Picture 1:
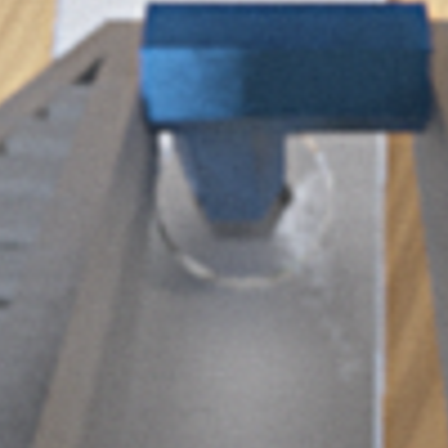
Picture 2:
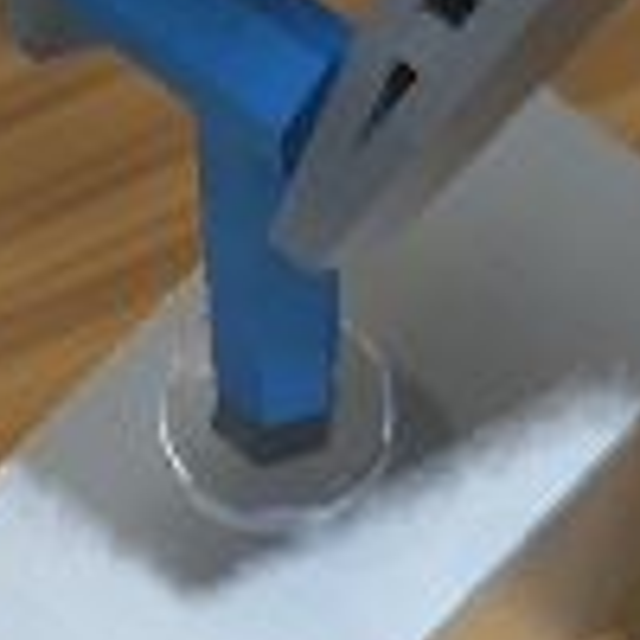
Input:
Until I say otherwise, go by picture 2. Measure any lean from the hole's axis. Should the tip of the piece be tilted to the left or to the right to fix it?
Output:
The tip should be tilted to the right.

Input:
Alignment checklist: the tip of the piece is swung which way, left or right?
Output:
left
